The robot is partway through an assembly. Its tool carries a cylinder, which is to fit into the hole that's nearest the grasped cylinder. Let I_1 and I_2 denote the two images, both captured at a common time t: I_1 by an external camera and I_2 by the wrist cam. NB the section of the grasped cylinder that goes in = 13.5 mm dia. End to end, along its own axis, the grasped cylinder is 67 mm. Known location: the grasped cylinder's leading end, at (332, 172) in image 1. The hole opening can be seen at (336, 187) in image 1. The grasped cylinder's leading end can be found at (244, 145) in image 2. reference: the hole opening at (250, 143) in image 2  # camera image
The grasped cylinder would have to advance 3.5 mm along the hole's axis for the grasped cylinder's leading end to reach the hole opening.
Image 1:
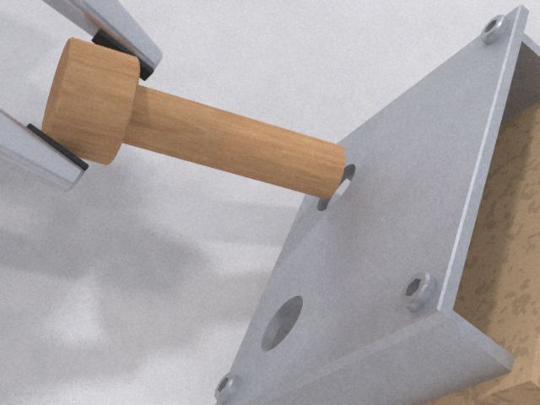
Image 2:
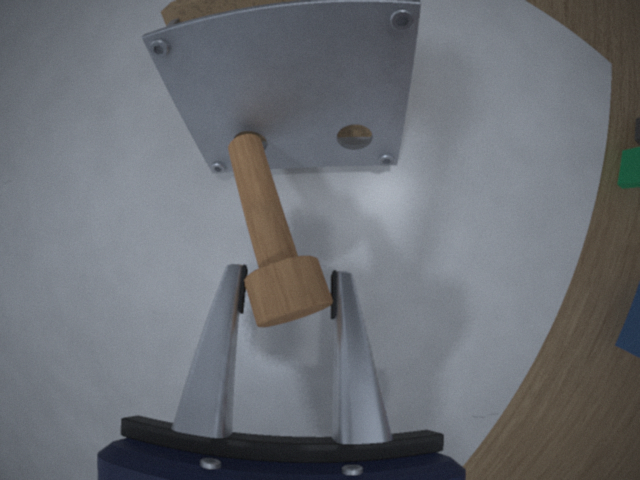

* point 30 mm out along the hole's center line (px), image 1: (239, 112)
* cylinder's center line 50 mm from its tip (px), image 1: (131, 114)
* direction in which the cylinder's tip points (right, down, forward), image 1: [0.91, 0.24, 0.33]
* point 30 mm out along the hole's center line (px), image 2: (237, 205)
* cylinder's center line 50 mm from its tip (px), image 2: (279, 264)
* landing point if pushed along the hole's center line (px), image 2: (246, 139)
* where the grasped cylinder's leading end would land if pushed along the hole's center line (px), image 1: (343, 180)
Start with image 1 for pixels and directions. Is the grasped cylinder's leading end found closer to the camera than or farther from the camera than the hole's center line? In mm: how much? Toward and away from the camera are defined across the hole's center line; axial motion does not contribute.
closer, 1.0 mm
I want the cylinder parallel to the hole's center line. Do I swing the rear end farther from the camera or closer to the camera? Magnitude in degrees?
farther, 8°
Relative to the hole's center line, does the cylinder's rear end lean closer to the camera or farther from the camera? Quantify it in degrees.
closer, 8°
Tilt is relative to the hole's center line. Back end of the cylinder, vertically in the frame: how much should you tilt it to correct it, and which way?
20°, up
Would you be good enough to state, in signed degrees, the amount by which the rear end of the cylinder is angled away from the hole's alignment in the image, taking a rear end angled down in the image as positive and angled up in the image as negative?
+20°
